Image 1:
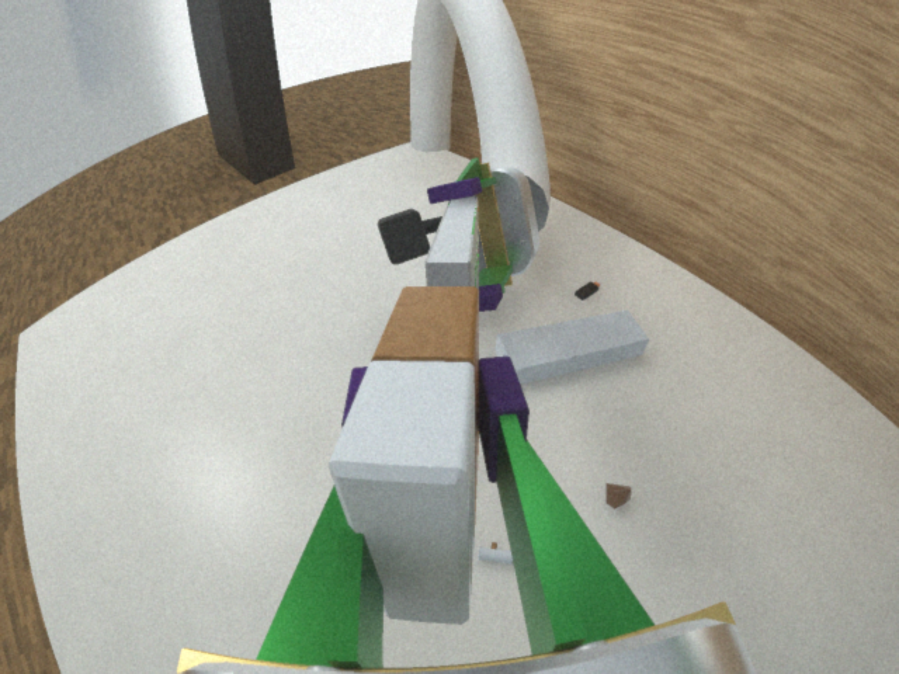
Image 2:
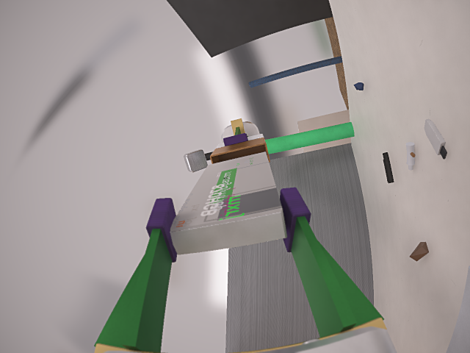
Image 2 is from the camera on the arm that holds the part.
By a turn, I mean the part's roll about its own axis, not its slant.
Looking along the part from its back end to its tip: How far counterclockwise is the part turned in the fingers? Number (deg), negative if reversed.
11
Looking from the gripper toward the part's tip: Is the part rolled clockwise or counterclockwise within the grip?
counterclockwise
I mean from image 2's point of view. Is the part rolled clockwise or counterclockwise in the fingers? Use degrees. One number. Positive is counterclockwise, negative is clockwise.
11
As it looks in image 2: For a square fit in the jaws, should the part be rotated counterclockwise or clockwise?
clockwise
